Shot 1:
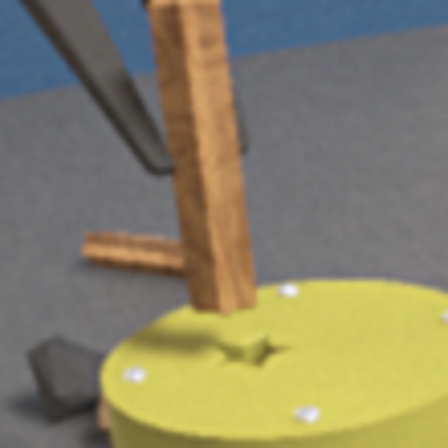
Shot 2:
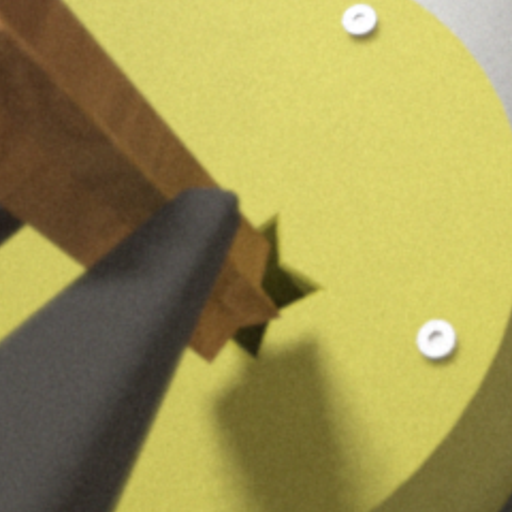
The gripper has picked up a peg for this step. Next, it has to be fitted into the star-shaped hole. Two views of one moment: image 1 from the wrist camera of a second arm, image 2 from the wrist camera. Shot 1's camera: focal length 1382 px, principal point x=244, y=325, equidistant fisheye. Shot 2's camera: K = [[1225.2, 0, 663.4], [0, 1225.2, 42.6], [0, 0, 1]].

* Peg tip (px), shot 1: x=225, y=308
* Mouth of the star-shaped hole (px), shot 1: x=248, y=351
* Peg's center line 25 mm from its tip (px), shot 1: x=212, y=208
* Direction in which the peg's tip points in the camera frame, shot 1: [0.12, 0.93, 0.36]
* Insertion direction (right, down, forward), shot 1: [0.12, 0.93, 0.36]
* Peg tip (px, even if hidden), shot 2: x=225, y=300
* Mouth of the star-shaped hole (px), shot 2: x=240, y=289
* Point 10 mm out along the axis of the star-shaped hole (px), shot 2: x=216, y=265
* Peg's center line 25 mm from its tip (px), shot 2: x=152, y=231
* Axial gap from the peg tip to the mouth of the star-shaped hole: 10.4 mm
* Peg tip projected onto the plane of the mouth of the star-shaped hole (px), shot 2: x=249, y=322
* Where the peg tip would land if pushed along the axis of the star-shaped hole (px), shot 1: x=231, y=348
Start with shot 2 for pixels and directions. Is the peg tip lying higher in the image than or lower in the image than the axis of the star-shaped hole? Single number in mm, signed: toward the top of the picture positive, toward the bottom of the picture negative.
-4.6
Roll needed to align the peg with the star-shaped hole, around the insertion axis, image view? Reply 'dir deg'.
ccw 18
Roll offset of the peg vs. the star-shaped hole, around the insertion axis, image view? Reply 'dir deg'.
cw 18
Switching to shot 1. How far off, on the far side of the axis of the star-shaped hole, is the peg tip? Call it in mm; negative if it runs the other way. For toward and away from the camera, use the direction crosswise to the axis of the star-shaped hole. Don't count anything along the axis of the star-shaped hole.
3.1
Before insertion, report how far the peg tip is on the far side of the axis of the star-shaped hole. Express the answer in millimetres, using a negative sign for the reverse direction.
3.1
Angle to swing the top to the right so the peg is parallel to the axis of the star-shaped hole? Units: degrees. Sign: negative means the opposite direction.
0
